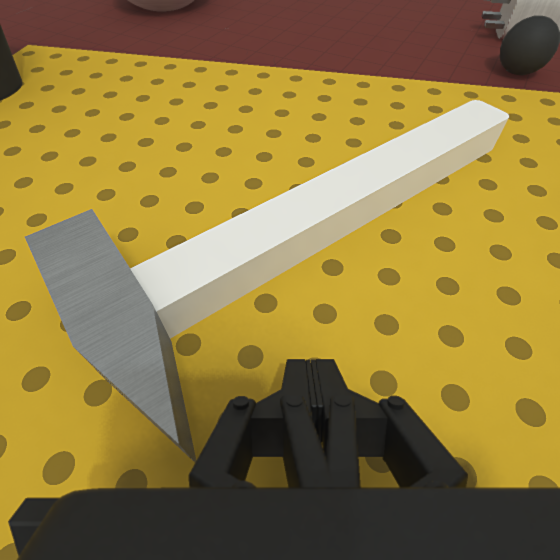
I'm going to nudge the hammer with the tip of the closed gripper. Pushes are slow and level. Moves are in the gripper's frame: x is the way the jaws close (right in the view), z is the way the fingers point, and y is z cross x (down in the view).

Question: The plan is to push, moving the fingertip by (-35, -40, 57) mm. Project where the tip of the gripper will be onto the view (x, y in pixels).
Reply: (228, 235)

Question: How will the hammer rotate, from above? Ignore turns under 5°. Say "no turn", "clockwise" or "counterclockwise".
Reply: counterclockwise
